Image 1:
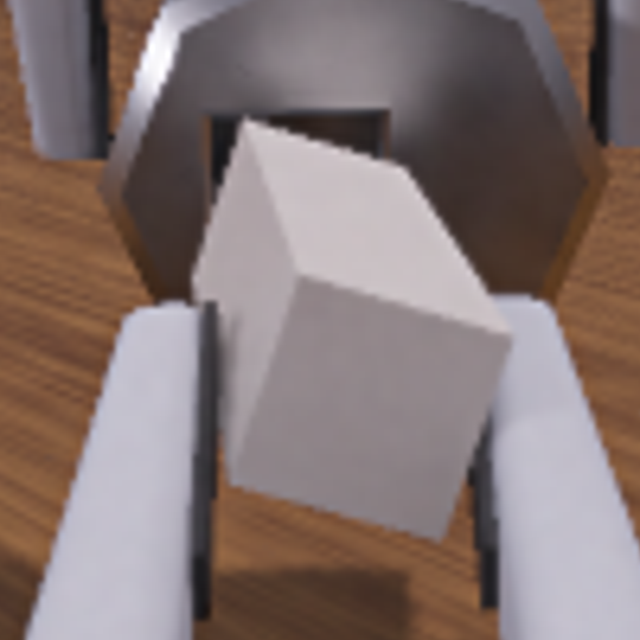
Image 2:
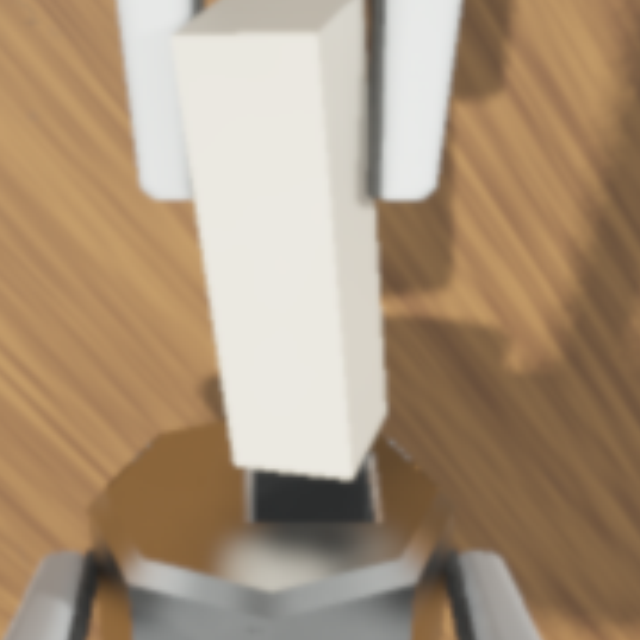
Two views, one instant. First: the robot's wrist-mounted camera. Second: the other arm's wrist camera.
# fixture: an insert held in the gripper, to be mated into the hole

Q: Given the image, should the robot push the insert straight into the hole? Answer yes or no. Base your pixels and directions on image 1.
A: No. Tilt the insert's tail end 5.9 deg left and 3.4 deg away from the camera, pivoting on its tip. Twist it 20.0 deg counterclockwise, as seen from its tail end. Then guide it straight in.

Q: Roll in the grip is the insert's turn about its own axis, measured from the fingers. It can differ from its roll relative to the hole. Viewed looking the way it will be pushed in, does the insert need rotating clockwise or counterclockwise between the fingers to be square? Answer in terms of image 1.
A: counterclockwise

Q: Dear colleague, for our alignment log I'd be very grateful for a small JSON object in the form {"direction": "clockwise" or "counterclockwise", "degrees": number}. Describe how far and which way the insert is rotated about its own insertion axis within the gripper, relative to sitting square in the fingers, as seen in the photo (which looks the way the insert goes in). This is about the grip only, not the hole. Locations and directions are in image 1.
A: {"direction": "clockwise", "degrees": 19.8}

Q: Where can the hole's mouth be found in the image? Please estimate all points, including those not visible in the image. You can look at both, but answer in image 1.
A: (298, 200)

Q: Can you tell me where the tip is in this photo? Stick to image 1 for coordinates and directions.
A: (298, 223)

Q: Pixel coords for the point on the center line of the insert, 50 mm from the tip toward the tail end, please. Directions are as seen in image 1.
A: (360, 382)

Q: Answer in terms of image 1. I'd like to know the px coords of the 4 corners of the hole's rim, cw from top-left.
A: (209, 120), (382, 115), (385, 279), (216, 283)

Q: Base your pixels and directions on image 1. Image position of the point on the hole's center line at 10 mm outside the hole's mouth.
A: (297, 230)

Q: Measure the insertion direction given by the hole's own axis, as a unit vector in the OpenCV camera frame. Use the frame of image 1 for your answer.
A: [0.00, -0.31, 0.95]

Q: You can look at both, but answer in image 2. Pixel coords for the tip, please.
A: (312, 438)

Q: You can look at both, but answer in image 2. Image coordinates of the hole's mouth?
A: (311, 486)

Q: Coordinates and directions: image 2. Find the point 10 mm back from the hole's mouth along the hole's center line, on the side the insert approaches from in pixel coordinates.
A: (312, 425)

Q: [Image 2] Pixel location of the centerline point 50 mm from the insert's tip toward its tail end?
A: (274, 72)

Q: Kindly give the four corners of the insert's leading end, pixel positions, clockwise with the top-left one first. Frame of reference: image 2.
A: (276, 402), (385, 412), (352, 478), (235, 465)

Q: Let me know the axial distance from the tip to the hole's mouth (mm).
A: 8.0 mm

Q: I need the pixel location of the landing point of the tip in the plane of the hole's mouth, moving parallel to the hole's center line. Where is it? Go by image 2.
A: (311, 486)

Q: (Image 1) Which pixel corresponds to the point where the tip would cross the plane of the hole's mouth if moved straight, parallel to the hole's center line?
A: (299, 200)

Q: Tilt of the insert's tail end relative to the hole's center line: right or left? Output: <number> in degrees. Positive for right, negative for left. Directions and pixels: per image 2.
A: -5.9

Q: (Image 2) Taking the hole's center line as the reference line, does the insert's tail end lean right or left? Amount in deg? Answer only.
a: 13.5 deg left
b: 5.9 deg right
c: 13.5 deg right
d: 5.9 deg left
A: d
